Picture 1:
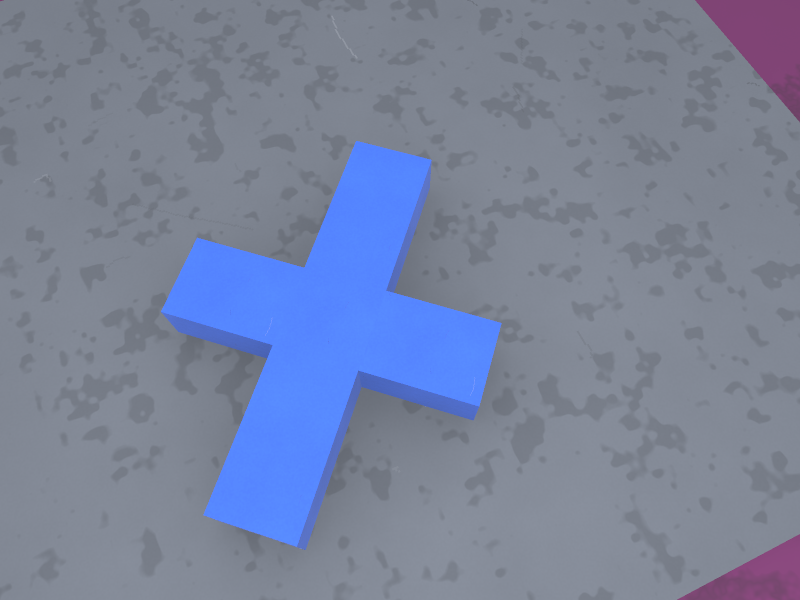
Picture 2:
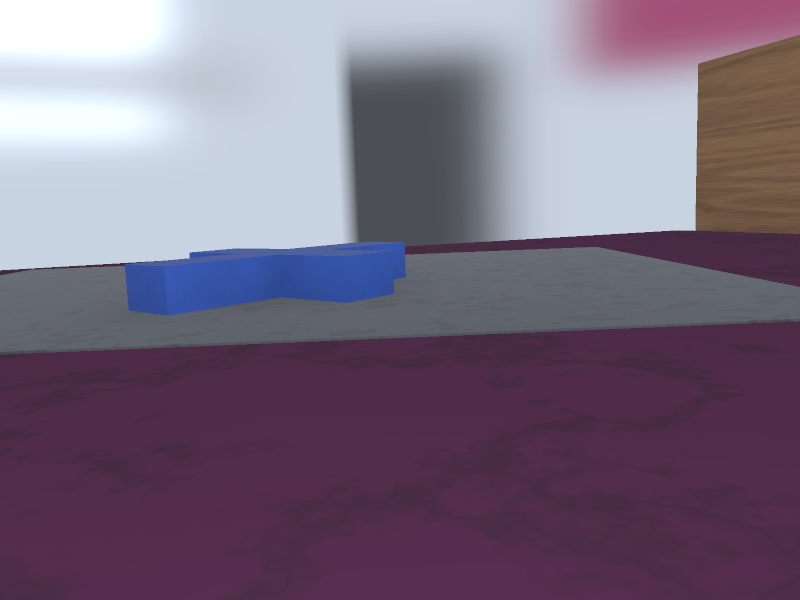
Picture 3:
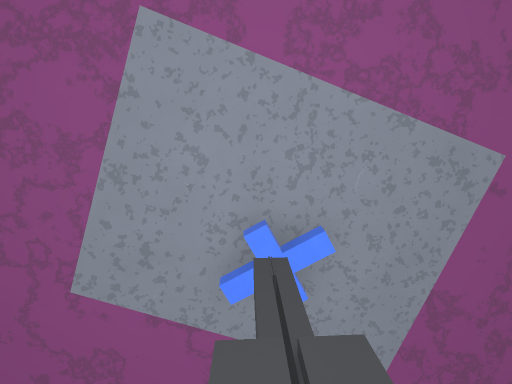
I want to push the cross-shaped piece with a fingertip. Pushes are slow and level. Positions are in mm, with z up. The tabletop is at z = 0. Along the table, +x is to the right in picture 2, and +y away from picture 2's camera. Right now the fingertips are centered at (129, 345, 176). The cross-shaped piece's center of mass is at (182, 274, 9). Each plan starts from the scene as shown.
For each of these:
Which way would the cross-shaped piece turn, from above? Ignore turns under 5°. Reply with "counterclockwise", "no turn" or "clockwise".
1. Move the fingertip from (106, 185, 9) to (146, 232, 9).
no turn
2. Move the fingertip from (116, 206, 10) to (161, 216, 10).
counterclockwise
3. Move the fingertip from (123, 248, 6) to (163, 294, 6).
clockwise
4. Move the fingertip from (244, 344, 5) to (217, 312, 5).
no turn
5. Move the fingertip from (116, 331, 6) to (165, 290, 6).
no turn
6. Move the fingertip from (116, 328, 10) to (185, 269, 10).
no turn
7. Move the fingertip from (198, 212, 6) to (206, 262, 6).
counterclockwise
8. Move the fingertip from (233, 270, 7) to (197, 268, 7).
clockwise
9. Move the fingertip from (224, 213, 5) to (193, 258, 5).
no turn
